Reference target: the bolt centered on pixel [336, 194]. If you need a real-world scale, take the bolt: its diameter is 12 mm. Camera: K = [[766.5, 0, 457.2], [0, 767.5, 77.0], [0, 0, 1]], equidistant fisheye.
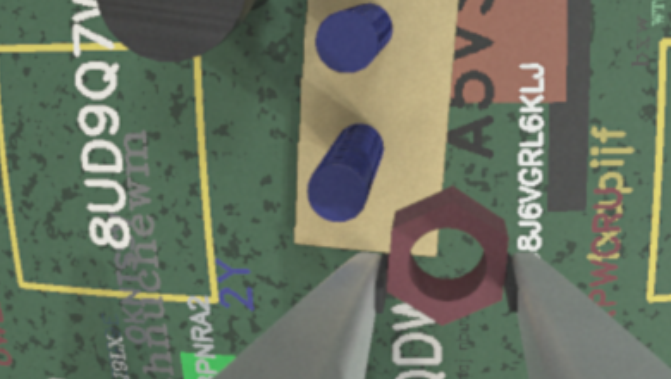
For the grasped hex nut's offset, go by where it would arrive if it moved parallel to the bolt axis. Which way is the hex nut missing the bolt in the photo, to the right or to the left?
It's missing it to the right.
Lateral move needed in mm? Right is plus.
-21.8 mm
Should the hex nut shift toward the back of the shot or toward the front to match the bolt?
Toward the front
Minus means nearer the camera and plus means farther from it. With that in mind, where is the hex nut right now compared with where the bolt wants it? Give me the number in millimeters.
+1.4 mm
